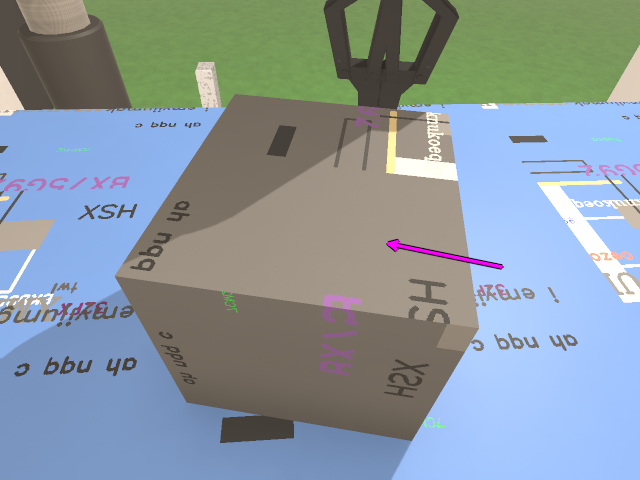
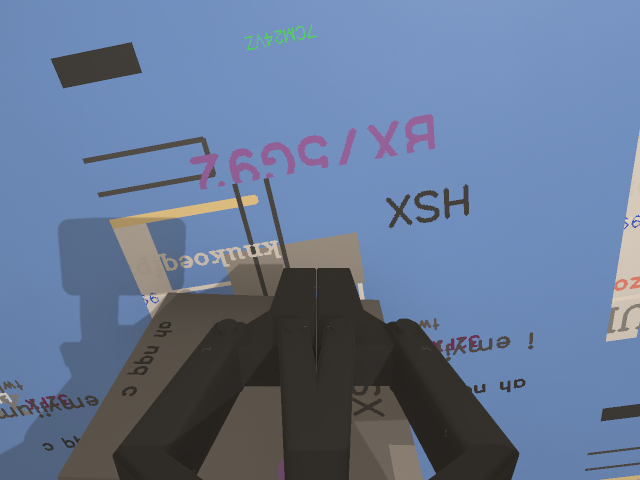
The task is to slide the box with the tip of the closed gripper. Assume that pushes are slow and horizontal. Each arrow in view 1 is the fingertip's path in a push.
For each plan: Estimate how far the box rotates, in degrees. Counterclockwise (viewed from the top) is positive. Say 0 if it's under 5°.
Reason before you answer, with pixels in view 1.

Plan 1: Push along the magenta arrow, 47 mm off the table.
Center of mass: [318, 257]
Path: [501, 266] to [389, 243]
Looking along the push, its line passes 17 mm right of the center of mass.
Pushing on the right turns it counterclockwise.
Answer: 10
